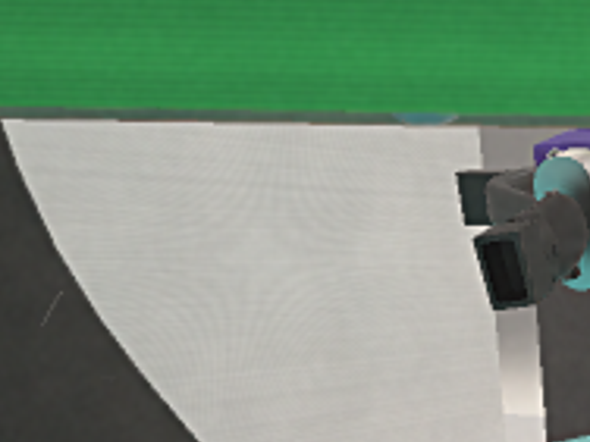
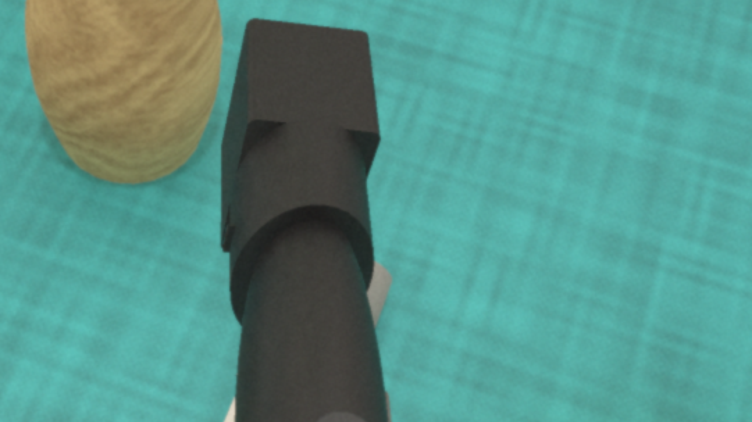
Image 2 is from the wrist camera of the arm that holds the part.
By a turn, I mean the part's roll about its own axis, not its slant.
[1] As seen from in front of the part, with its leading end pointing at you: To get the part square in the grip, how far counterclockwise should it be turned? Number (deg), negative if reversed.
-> -7
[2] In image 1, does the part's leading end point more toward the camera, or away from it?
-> Toward
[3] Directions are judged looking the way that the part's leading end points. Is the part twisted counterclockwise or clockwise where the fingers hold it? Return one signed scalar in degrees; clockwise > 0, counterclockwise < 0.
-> 7
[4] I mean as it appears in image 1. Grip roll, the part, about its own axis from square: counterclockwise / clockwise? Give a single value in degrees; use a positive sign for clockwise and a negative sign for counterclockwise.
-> -7
